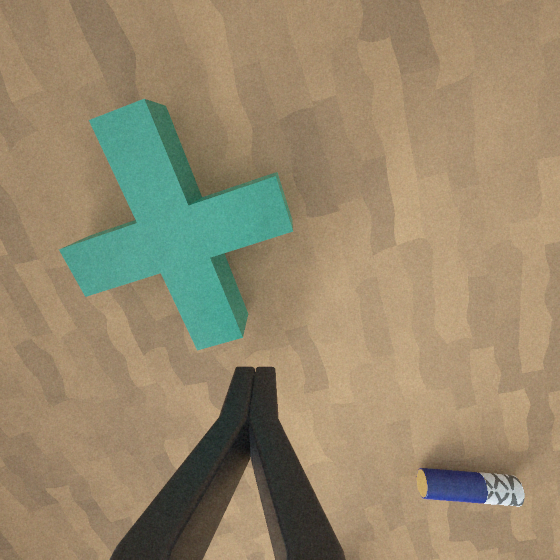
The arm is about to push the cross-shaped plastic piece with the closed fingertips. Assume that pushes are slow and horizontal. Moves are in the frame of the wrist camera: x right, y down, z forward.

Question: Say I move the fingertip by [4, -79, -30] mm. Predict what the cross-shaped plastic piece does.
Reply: It slides, and turns counterclockwise by about 50° (seen from above).

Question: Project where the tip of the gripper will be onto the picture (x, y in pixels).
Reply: [262, 191]

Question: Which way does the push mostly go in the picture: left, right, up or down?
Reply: up

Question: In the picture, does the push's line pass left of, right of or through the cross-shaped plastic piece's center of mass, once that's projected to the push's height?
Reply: Right of it
